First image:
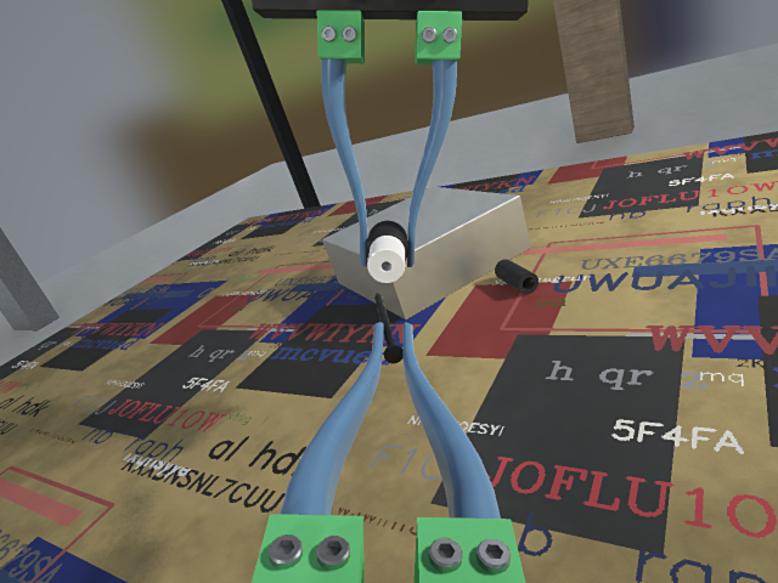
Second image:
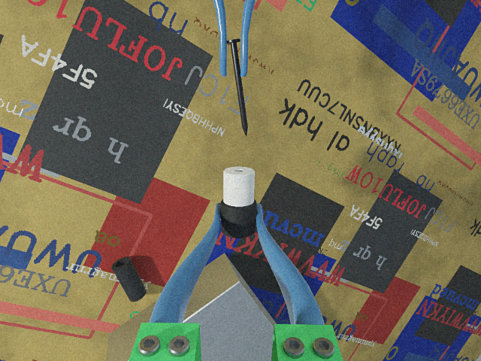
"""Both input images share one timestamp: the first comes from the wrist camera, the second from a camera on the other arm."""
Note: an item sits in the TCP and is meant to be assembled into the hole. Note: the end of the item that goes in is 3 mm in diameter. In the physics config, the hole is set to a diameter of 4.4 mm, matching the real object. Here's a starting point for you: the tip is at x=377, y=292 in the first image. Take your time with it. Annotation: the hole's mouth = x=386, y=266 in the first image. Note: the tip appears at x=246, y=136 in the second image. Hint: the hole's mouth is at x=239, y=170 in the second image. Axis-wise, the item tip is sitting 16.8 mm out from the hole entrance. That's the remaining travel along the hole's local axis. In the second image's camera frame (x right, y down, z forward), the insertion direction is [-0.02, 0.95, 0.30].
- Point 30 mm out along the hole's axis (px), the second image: x=240, y=109
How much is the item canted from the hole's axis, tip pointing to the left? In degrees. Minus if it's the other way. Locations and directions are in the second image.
-9
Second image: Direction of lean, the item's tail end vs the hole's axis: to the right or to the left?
Left
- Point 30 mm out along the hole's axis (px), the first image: x=384, y=298
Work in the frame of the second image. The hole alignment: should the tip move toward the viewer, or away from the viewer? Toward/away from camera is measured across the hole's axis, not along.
Toward
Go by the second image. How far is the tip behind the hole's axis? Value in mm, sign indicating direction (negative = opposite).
4.1
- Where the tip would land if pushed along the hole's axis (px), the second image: x=245, y=168
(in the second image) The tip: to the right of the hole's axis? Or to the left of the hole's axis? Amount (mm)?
Right, 3.3 mm
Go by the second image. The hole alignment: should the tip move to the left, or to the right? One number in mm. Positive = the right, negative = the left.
-3.3
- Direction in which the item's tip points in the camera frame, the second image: [0.14, 0.94, 0.30]
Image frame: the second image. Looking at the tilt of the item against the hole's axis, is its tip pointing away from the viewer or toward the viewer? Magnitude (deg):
0 degrees
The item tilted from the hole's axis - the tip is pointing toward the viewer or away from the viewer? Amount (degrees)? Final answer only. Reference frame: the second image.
0 degrees
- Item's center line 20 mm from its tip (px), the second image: x=240, y=95
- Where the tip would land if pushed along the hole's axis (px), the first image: x=378, y=275
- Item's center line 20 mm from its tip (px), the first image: x=383, y=317
